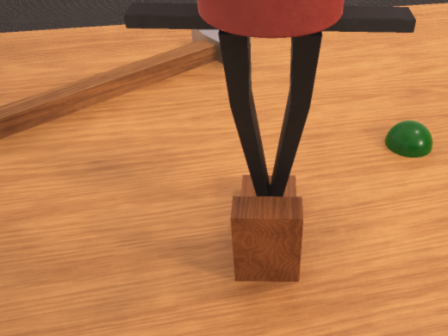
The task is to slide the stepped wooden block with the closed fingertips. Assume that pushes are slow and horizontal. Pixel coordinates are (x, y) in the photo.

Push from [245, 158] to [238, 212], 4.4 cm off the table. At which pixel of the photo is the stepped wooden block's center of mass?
[267, 227]

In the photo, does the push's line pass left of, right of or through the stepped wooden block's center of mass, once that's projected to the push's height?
Left of it

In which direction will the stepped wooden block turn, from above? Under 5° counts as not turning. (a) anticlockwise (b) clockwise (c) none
a
